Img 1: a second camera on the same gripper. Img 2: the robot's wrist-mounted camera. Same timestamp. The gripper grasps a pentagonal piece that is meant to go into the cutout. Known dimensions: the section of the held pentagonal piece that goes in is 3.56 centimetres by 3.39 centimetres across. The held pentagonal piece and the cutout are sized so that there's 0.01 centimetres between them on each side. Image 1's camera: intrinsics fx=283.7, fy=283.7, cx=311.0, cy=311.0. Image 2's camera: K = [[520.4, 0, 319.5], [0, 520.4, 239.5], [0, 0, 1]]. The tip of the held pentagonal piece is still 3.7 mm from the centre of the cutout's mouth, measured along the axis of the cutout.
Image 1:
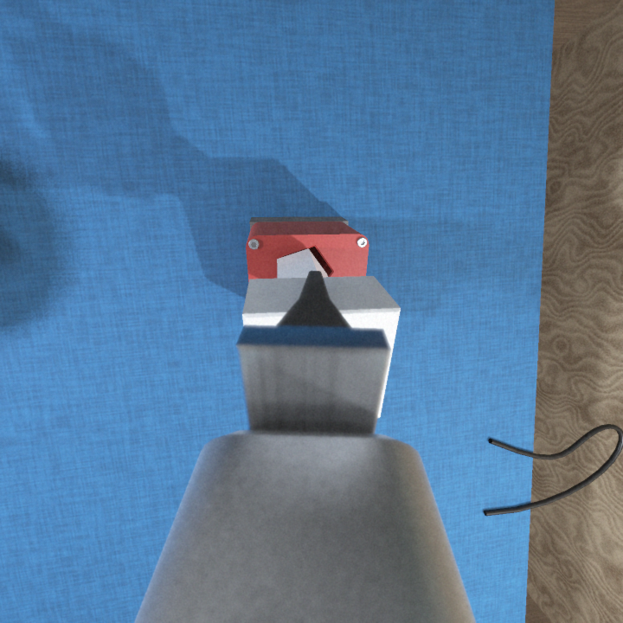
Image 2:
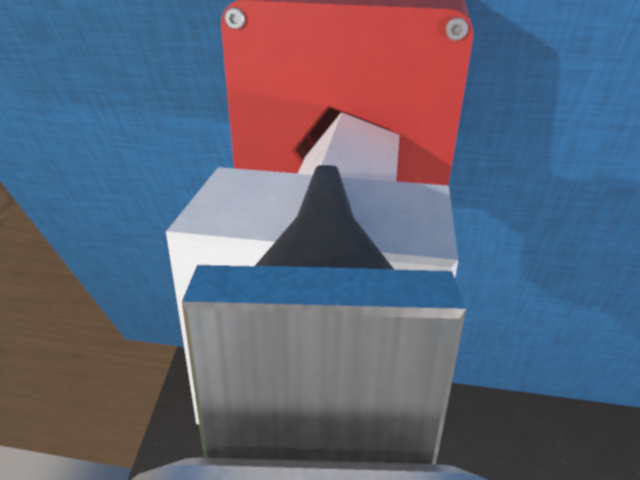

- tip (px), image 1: [299, 274]
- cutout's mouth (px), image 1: [306, 272]
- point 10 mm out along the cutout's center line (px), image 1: [308, 276]
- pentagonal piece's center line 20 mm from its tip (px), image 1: [302, 285]
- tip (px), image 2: [355, 160]
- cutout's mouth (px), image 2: [343, 155]
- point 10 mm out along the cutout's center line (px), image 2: [339, 166]
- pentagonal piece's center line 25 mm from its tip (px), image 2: [348, 189]
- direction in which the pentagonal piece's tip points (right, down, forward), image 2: [0.15, -0.51, 0.84]
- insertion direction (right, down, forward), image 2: [0.18, -0.55, 0.82]
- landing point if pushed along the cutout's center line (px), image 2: [356, 156]
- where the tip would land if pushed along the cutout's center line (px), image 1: [299, 272]

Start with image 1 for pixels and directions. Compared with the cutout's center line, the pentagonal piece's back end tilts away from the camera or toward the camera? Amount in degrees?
away, 2°

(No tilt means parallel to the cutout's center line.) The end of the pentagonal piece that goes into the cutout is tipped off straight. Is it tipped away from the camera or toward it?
toward

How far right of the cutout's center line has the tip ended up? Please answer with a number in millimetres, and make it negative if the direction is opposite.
-4.6

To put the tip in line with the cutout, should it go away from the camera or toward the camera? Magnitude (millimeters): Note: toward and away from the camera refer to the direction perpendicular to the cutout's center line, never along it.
away, 1.7 mm

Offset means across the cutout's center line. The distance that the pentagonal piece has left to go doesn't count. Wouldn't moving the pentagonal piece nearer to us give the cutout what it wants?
No
